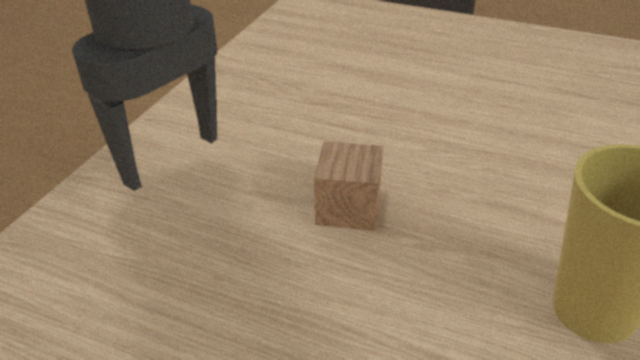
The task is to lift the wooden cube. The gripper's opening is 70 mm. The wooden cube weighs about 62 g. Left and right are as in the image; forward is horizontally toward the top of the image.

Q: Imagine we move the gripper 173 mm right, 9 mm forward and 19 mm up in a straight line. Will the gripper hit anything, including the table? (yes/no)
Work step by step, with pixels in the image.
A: Path of the gripper's tip: (172, 161) to (395, 132)
Height above the table: 40 mm to 59 mm
Nothing is in the way.
Answer: no
